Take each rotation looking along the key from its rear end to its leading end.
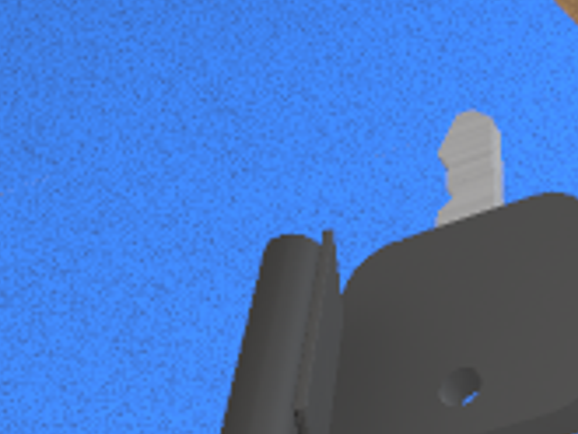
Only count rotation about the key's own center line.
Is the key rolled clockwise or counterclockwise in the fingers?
counterclockwise
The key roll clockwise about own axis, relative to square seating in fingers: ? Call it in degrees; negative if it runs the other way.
-24
